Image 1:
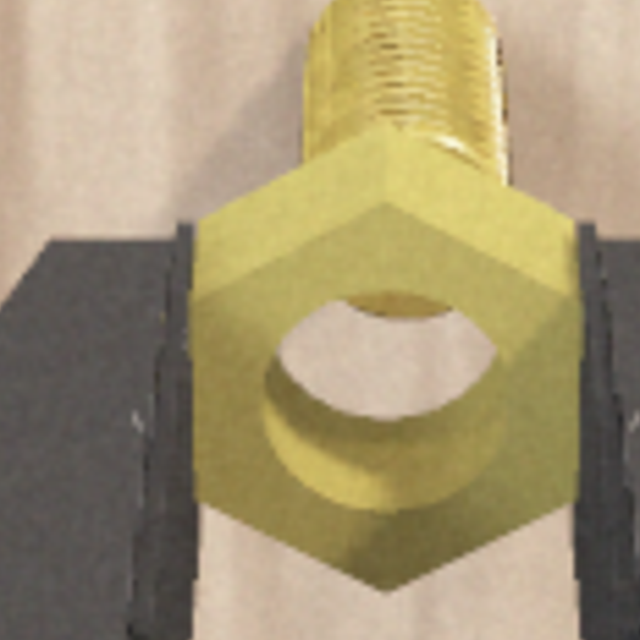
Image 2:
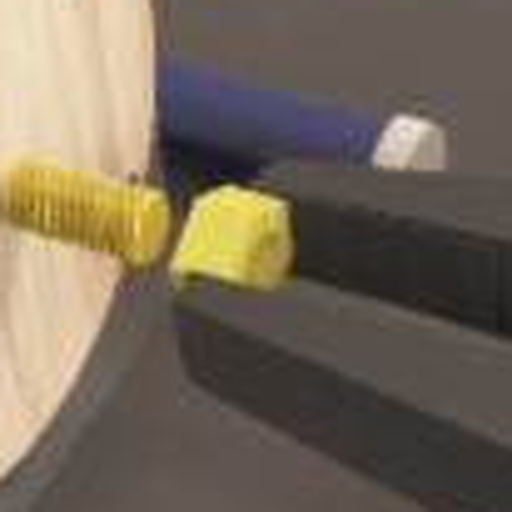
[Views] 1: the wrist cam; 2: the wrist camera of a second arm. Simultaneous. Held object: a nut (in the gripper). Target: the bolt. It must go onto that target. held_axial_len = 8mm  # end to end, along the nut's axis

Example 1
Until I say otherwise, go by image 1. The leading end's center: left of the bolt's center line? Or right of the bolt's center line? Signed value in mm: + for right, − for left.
-0.9

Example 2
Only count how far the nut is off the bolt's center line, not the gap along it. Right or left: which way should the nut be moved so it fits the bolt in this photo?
right

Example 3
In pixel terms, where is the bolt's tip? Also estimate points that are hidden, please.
[406, 228]

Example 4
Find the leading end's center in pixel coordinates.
[386, 313]

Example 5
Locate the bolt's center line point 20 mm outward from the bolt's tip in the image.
[408, 433]

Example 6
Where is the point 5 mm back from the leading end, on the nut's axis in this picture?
[386, 364]

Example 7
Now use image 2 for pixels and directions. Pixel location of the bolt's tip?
[152, 229]

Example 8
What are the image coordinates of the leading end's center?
[202, 252]

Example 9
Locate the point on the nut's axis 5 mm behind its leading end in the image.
[236, 262]

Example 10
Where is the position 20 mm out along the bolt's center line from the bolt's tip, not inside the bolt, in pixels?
[291, 269]

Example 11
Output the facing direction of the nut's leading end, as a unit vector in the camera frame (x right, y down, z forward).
[-0.89, -0.26, 0.38]

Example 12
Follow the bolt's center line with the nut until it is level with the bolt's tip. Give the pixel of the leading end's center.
[149, 237]

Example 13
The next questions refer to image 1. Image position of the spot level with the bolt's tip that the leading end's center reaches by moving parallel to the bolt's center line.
[386, 239]

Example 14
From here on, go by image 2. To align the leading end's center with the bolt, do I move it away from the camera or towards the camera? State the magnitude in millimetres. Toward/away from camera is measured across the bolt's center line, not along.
away, 0.2 mm

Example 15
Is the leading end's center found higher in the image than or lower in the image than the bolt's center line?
lower

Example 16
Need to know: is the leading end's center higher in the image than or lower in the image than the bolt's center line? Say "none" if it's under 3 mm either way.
none
